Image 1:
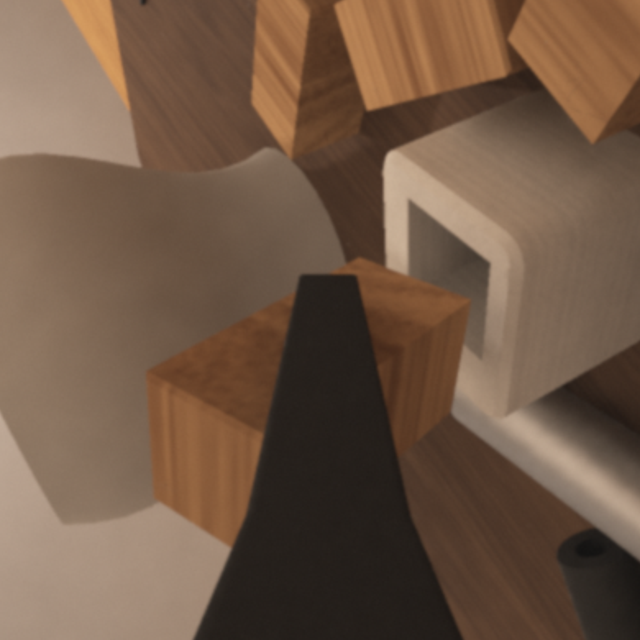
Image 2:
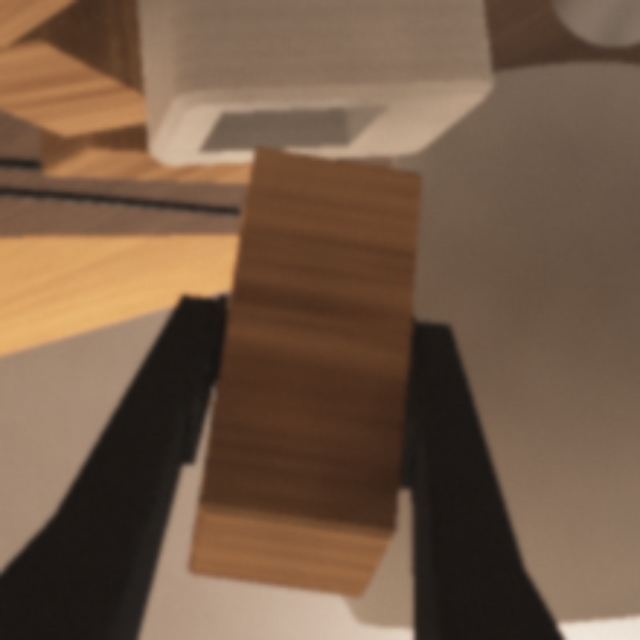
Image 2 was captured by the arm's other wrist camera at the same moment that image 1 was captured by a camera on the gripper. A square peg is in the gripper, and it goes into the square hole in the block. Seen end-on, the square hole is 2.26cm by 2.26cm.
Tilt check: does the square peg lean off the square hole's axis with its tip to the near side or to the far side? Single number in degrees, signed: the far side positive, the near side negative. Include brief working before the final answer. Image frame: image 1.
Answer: If it were straight, the square peg would be seen about 66° from end-on
It's seen about 40° from end-on
Its back end leans 66 - 40 = 26° to the near side, so its tip points to the far side
Answer: 26
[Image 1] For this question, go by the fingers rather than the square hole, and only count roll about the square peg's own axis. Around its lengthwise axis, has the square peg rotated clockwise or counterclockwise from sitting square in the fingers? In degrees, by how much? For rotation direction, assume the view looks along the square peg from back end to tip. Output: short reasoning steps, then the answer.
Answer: Across its tip, its midline runs from (359, 312) to (459, 354)
Square in the fingers, that would run from (359, 317) to (459, 349)
So it's rolled about 5° clockwise
Answer: 5 degrees clockwise
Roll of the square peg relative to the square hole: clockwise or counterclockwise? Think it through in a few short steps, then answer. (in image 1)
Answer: Across its tip, its midline runs from (359, 312) to (459, 354)
Matched to the square hole, that would run from (360, 308) to (458, 358)
So it's rolled about 5° counterclockwise
Answer: counterclockwise
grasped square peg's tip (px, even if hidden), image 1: (407, 332)
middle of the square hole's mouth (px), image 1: (445, 280)
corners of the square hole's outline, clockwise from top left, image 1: (407, 197), (490, 262), (482, 361), (408, 293)
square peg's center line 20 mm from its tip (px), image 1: (339, 380)
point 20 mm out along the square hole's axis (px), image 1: (350, 326)
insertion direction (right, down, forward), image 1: [0.85, -0.42, 0.32]
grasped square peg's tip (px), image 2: (327, 202)
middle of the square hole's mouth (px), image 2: (289, 130)
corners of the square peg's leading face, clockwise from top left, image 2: (260, 146), (415, 172), (387, 253), (245, 230)
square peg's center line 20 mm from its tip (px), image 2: (312, 332)
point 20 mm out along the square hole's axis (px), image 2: (303, 273)
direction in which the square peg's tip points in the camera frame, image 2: [0.09, -0.82, 0.56]
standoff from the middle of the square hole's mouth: 11.2 mm
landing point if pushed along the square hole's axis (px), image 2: (319, 121)
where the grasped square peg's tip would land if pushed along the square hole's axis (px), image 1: (459, 306)
